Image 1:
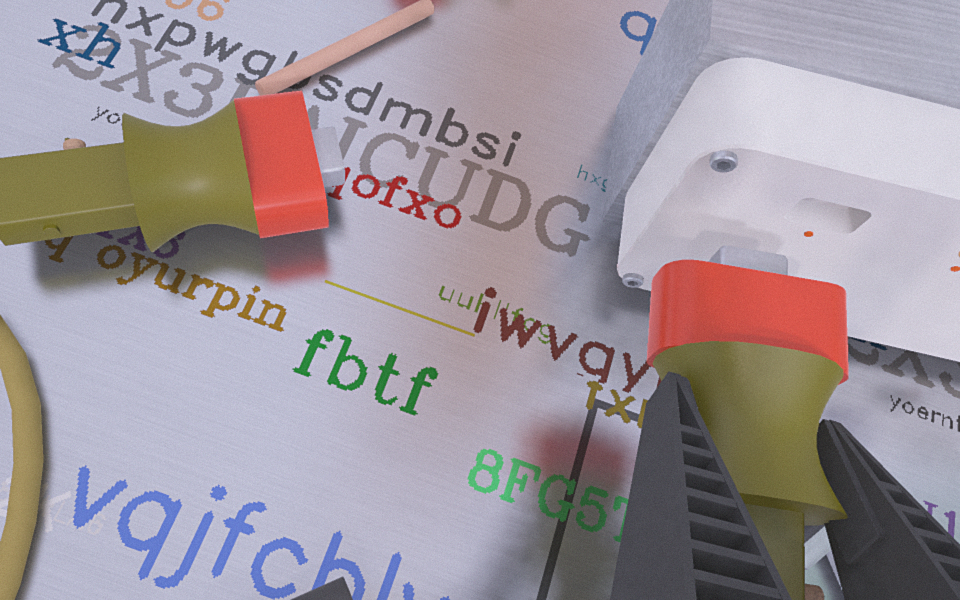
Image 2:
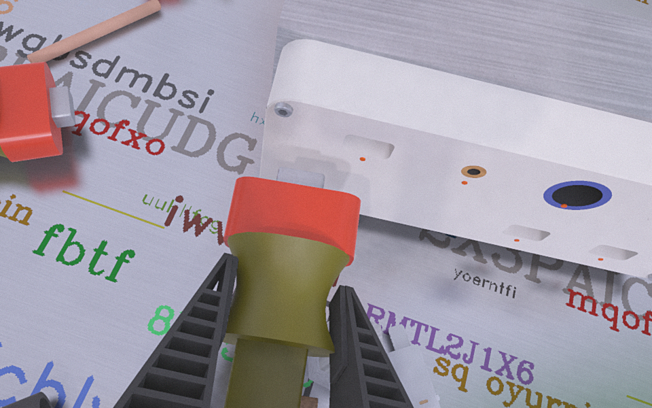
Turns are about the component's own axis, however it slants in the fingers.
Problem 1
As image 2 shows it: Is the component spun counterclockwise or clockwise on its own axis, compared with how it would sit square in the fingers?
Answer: counterclockwise
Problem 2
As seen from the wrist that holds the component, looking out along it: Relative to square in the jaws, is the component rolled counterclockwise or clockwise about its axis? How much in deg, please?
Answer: 12 deg counterclockwise
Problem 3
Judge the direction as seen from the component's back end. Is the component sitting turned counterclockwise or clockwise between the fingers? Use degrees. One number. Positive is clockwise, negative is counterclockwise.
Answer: -12
